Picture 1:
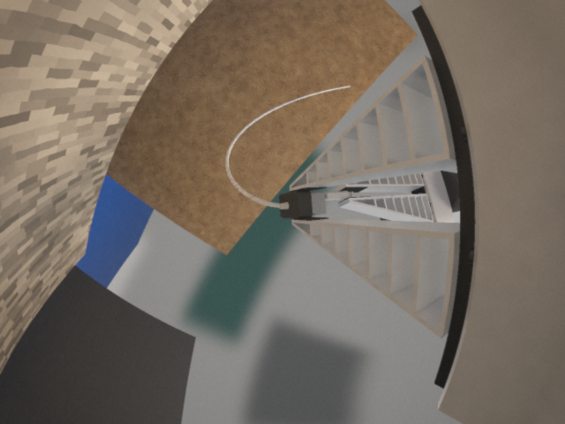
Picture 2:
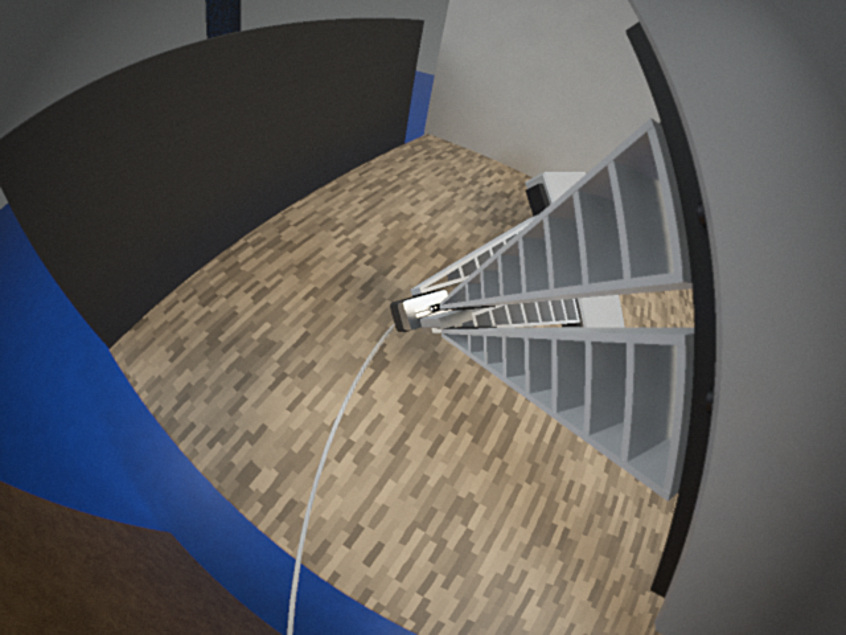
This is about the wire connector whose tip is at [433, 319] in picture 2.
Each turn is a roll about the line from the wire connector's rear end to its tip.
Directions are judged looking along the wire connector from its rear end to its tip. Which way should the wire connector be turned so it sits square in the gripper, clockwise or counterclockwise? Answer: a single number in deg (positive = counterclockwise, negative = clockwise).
-12.9

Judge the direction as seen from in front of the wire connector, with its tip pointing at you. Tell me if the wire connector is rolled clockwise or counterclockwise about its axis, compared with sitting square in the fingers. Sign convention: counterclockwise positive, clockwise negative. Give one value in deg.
-12.9

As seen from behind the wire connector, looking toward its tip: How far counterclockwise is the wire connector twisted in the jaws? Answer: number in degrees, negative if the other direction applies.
12.9

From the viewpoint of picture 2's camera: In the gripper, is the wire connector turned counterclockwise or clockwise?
Counterclockwise
